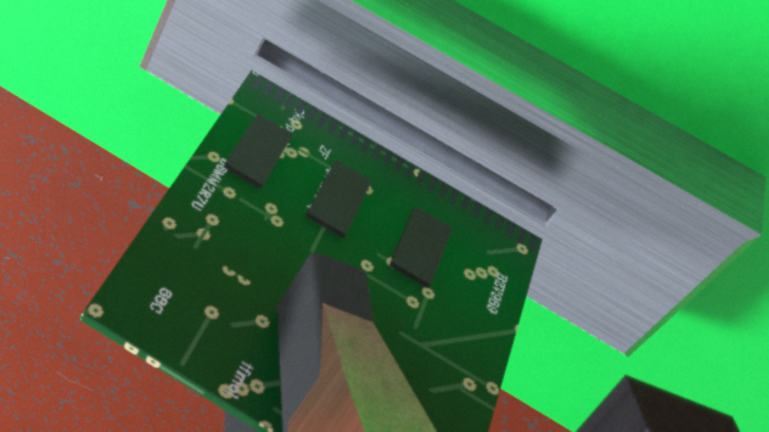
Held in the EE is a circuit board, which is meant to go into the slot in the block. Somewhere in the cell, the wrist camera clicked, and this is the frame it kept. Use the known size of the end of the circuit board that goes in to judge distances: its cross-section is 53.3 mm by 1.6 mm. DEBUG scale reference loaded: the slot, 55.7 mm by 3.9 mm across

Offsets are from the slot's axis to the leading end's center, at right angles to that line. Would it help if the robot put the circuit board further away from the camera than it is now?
Yes
